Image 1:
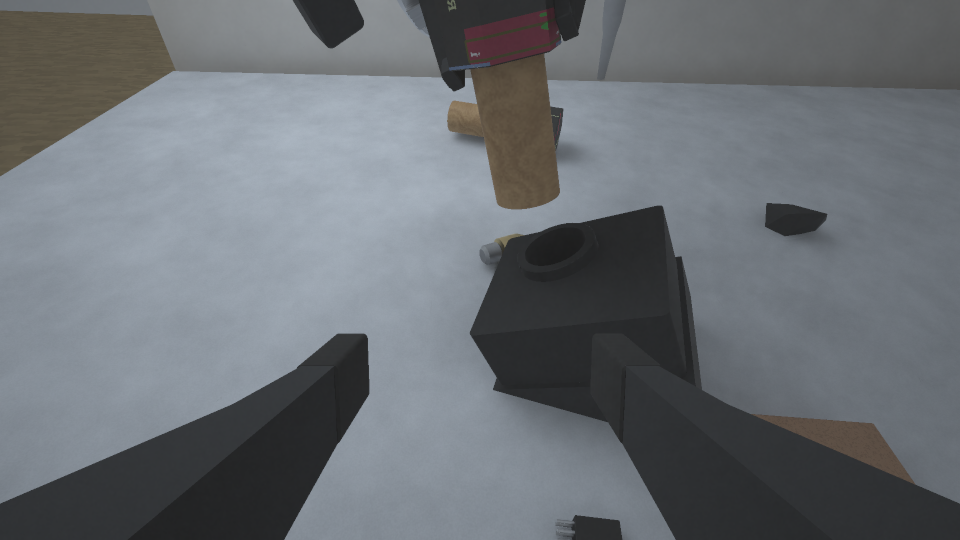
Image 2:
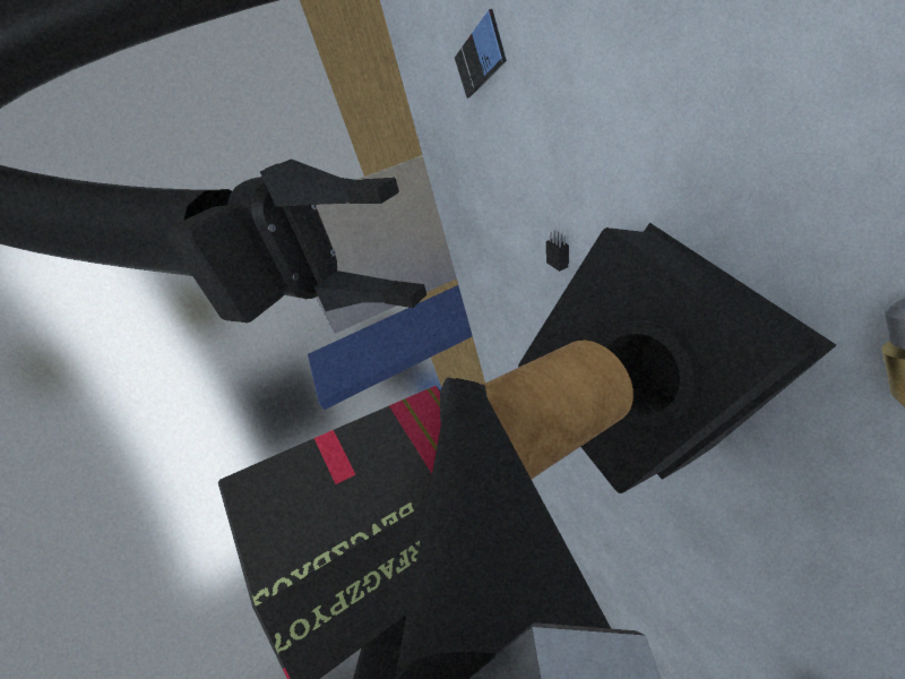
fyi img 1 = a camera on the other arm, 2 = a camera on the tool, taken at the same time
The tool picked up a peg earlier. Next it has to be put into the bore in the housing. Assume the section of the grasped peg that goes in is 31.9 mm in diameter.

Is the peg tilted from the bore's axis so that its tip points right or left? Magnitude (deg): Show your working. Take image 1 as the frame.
Tip at (527, 195)
50 mm back along its center line: (511, 90)
If it were straight, that would be at (487, 99)
The difference has a component of 25.9 px right
At about 2.31 px/mm, that's 25.9 / 2.31 = 11.2 mm
Its back end leans asin(11.2 / 50) = 13° that way, so its tip points left
Answer: 13° left
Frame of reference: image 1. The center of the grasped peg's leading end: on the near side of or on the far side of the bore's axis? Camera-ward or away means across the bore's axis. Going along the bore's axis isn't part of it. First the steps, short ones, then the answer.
Image 1: tip at (527, 195), bore at (554, 245)
Image 2: tip at (592, 381), bore at (636, 374)
Let g be the gap along the axis, d the offset away from image 1's camera, and s the offset to the right in image 1
s ≈ -2.6 mm
In image 1 it looks 28.2 mm out along the axis: 0.86 g + 0.51 d = 28.2
In image 2 it looks 14.8 mm out along the axis: 0.52 g - 0.66 d + 0.55 s = 14.8
Solving: g = 32.3 mm, d = 0.8 mm
Answer: far side
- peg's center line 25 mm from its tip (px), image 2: (544, 408)
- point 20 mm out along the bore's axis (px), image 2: (608, 381)
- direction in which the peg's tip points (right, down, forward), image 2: [0.82, -0.31, 0.48]
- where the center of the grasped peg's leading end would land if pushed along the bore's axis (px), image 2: (640, 369)
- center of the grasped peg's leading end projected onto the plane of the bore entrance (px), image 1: (549, 246)
